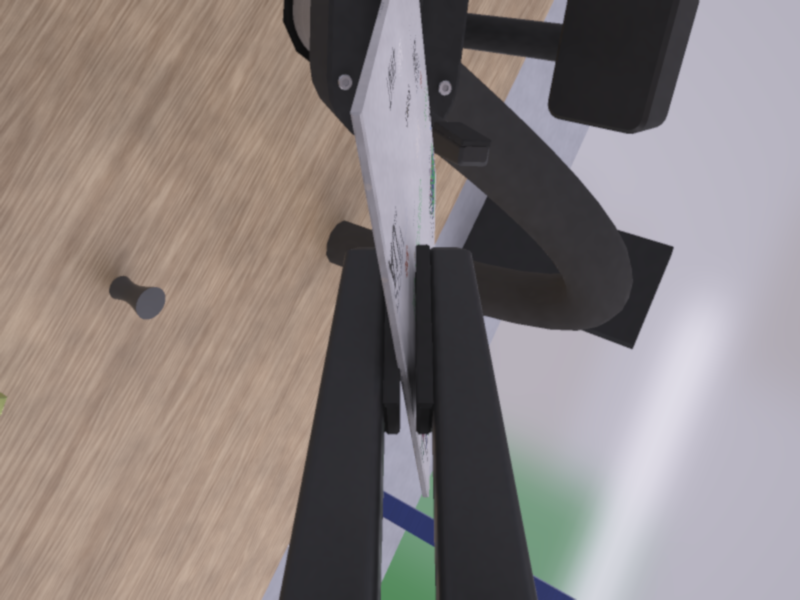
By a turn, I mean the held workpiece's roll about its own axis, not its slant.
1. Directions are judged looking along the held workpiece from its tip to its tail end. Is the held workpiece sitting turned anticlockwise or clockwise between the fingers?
clockwise
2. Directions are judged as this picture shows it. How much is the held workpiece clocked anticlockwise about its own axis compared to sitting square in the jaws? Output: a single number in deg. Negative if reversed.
7
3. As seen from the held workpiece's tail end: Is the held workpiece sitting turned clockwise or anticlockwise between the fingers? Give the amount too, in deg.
anticlockwise, 7 degrees
